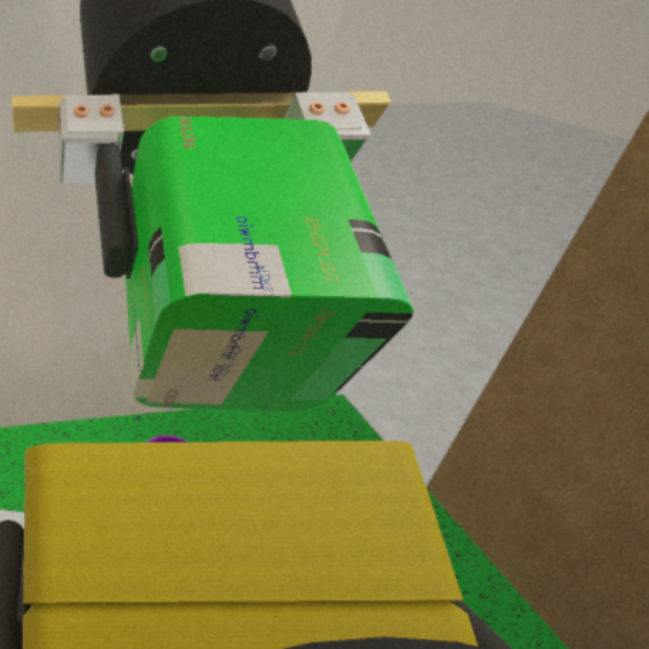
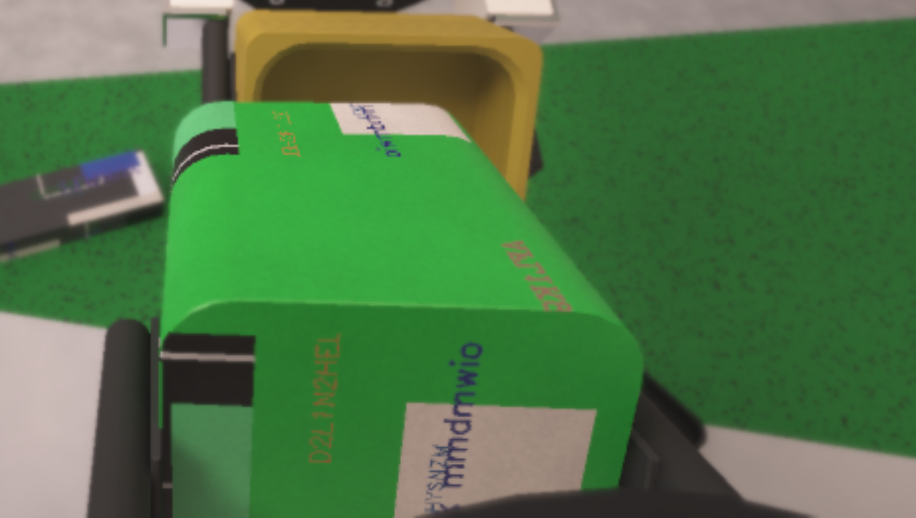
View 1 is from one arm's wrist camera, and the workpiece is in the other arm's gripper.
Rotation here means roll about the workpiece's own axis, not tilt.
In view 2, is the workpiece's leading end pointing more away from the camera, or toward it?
away
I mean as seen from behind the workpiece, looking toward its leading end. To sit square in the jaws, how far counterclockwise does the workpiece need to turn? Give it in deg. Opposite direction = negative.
0
